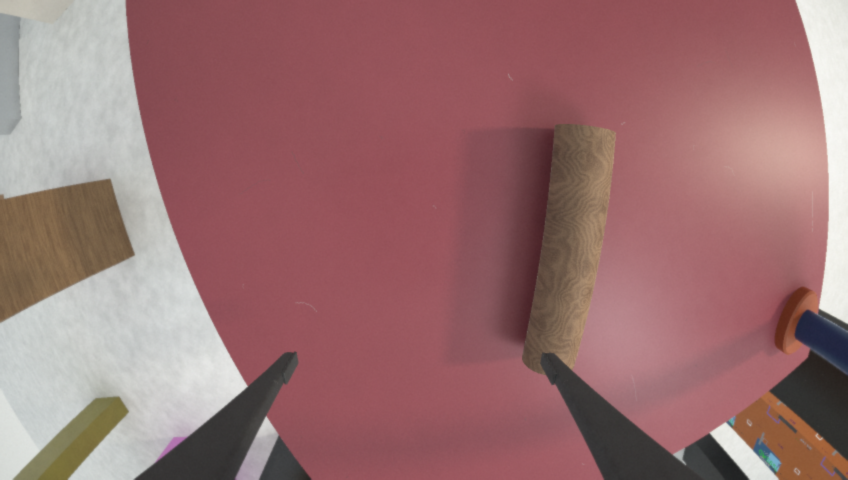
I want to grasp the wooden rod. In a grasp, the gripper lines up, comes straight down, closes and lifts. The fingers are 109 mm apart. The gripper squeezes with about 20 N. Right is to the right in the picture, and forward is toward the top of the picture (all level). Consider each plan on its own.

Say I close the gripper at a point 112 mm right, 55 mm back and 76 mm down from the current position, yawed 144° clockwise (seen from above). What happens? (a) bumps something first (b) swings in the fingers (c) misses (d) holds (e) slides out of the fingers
e

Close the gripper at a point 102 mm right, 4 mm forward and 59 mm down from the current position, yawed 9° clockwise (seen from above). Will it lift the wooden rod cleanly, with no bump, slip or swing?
No.

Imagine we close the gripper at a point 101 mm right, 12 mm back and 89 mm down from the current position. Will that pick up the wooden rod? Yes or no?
Yes

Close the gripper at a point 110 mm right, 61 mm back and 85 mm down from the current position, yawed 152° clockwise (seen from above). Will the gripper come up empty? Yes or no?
Yes

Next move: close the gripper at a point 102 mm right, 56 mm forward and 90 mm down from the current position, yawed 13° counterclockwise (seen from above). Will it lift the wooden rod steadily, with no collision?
Yes.

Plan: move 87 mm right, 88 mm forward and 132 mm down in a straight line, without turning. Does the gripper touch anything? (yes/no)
yes

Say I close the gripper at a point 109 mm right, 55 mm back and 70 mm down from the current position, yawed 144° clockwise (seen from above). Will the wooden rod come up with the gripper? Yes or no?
No

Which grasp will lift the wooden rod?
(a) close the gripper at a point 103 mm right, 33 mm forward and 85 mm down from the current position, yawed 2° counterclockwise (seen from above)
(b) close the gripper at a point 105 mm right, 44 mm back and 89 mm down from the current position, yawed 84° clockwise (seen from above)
(a)

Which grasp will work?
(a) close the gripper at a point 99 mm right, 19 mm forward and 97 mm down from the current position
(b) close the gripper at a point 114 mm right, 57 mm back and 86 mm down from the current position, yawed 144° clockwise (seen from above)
(a)

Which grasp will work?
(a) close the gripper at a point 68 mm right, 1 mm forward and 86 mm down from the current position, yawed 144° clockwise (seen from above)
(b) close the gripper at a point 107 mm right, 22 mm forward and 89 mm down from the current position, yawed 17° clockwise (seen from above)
(b)

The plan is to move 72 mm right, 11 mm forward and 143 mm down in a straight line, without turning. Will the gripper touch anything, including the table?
Yes.
